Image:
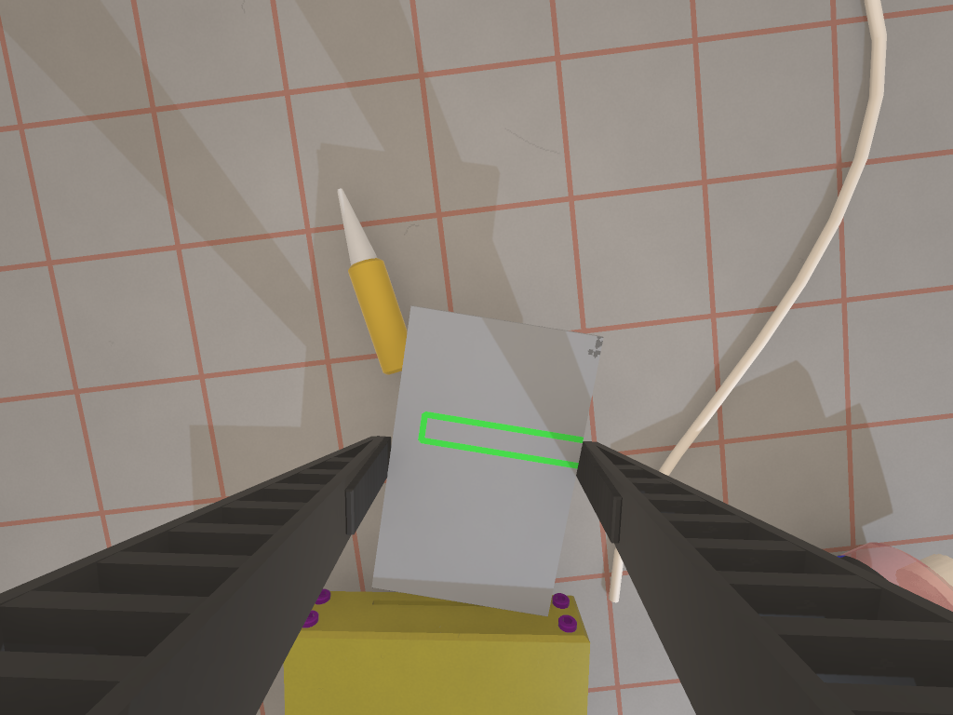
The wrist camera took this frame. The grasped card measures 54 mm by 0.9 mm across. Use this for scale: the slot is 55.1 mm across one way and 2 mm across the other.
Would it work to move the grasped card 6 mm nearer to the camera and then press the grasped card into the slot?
Not yet. That move goes the wrong way. Tilt the grasped card's back end 8.1° to the left and 2.2° further from the camera, pivoting on its leading end. Shift the grasped card 6 mm further from the camera. Then slide it straight in.
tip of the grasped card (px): (459, 601)
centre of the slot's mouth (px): (459, 603)
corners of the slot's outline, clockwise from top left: (374, 600), (543, 603), (544, 607), (373, 604)
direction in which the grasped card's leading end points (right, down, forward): [-0.16, 0.98, 0.12]
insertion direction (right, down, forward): [-0.02, 1.00, 0.09]
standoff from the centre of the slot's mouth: 5 mm
